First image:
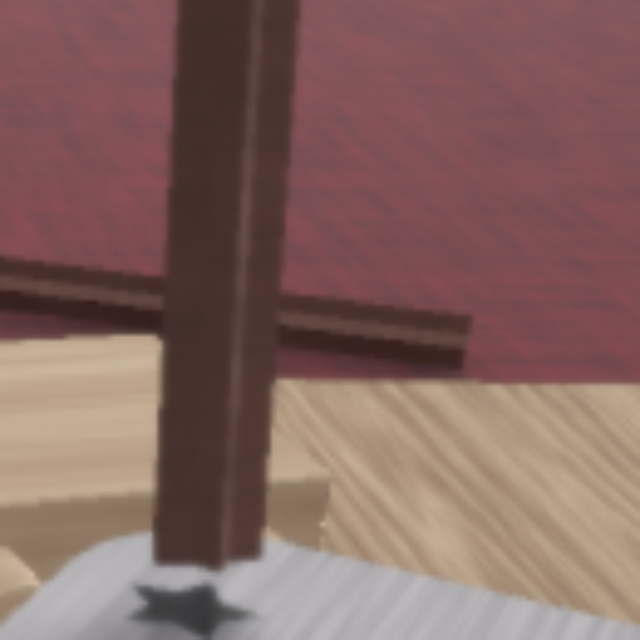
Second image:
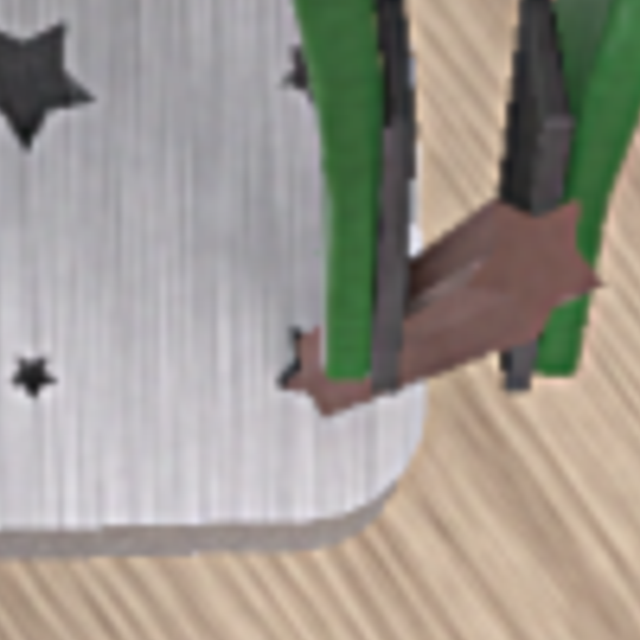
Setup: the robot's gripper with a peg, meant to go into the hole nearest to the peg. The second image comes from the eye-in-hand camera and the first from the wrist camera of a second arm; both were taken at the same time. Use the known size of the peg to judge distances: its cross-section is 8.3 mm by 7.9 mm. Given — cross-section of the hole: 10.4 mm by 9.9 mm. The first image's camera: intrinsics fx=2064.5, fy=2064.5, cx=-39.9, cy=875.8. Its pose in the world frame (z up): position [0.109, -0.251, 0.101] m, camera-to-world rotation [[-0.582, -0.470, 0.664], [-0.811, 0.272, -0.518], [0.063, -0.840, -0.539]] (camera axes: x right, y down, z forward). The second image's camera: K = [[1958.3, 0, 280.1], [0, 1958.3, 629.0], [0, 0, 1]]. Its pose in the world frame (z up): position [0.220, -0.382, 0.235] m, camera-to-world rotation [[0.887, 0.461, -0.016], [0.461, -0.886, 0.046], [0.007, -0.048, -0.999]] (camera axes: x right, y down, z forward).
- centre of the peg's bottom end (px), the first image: (201, 557)
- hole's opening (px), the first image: (187, 608)
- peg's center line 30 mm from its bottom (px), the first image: (226, 118)
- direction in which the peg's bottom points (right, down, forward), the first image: [-0.01, 0.91, 0.42]
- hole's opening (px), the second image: (322, 366)
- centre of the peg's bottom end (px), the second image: (323, 375)
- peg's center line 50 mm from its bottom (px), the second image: (418, 324)
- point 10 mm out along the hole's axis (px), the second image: (325, 348)
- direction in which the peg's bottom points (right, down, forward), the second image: [-0.12, -0.05, 0.99]
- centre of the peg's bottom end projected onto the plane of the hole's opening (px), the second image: (322, 381)
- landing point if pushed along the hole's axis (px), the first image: (195, 601)
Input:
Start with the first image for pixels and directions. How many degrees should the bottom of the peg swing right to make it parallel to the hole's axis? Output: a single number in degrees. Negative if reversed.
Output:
-4
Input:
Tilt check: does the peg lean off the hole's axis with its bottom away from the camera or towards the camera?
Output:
towards
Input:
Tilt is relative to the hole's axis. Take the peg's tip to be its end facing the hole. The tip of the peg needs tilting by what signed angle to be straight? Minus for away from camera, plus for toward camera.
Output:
-8°
